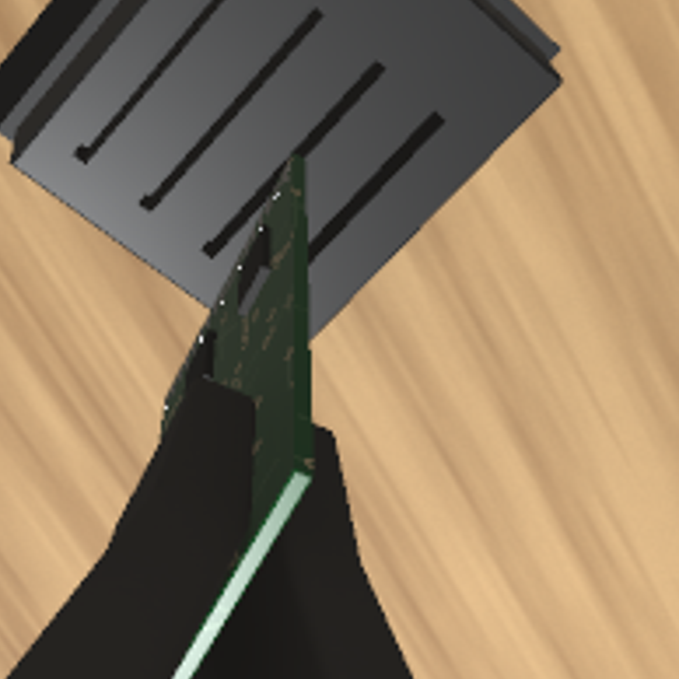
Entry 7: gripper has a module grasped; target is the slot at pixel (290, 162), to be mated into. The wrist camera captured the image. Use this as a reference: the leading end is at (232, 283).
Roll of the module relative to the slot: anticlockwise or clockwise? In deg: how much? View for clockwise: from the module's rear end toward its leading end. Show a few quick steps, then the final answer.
Across its leading end, its midline runs from (225, 280) to (238, 285)
Matched to the slot, that would run from (226, 278) to (237, 287)
So it's rolled about 15° anticlockwise
Final answer: Anticlockwise, 15°
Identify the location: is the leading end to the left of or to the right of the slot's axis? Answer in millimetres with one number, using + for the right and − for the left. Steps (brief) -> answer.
Leading end at (232, 283), slot at (290, 162)
Gap along the axis ≈ 34.4 mm
Pushed straight in, it lands at (219, 169)
Its miss has a component of 71.6 px to the left
Scale that way ≈ 7.36 px/mm
Offset = 71.6 / 7.36 = 9.7 mm
Final answer: -9.7
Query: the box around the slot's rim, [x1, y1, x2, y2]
[199, 58, 386, 259]
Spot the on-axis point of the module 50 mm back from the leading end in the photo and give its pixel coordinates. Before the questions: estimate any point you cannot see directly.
(213, 539)
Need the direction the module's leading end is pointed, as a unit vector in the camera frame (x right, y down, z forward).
[0.01, -0.53, 0.85]
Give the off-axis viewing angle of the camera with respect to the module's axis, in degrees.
27°
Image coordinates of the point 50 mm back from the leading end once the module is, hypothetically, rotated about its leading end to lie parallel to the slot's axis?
(260, 538)
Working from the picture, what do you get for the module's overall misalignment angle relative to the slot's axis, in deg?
5°
